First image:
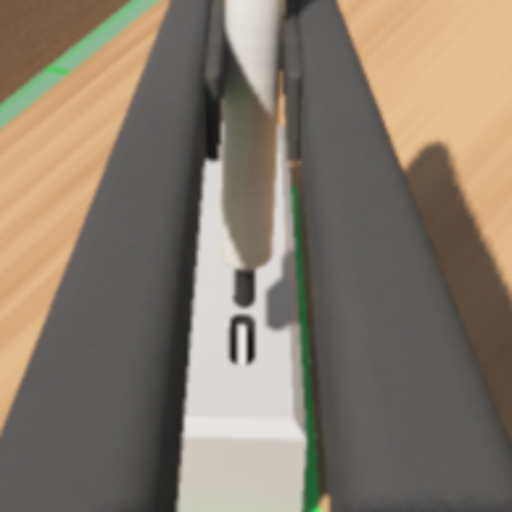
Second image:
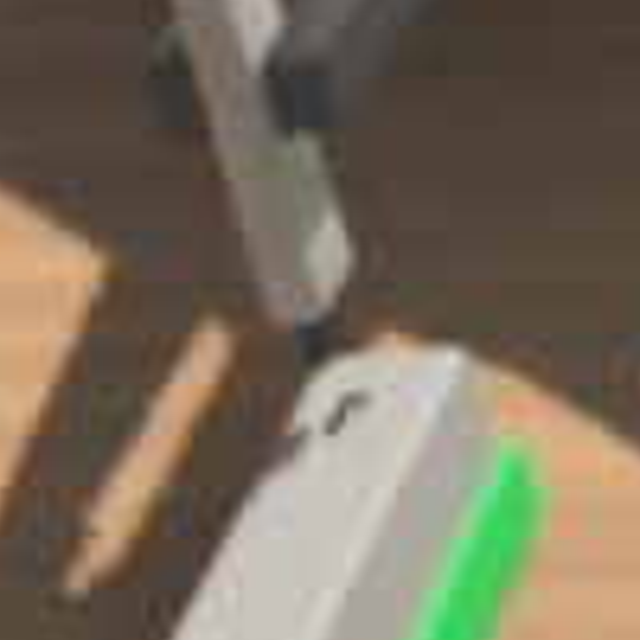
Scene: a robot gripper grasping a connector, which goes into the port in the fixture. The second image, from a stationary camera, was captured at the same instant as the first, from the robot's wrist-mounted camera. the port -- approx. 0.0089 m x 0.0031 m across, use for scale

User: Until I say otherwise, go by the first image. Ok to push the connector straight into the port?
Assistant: Yes. It's lined up and straight, so slide it straight in.
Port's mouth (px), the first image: (242,338)
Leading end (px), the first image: (244,286)
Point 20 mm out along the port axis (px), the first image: (247,188)
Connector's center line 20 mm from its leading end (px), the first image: (250,129)
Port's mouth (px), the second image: (347,414)
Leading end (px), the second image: (328,352)
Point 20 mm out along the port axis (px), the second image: (296,241)
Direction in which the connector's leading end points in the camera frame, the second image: [0.35, 0.87, 0.35]
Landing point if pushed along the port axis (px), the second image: (347,414)
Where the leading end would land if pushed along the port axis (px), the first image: (242,338)
